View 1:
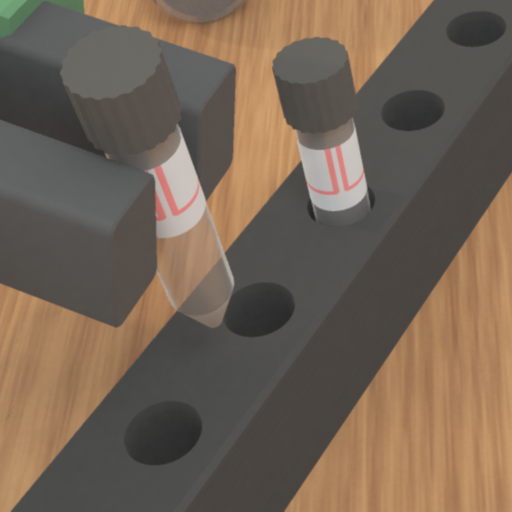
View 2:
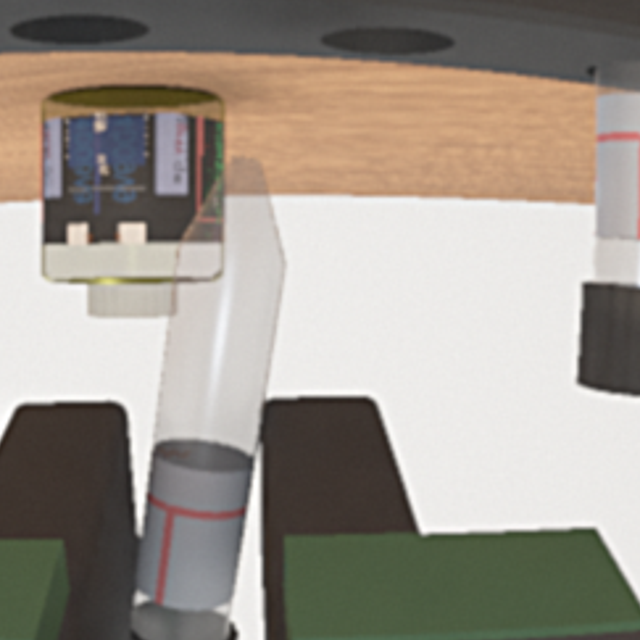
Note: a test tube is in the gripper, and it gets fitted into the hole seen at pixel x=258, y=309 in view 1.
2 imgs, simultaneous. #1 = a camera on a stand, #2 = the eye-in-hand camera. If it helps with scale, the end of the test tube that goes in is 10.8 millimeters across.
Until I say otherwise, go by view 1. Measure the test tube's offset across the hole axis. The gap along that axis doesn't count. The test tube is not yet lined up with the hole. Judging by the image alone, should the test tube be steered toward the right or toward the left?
Toward the right
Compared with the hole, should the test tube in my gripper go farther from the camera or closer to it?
It should go farther from the camera.
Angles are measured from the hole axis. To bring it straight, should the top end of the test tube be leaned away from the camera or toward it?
Lean it 9 degrees away from the camera.
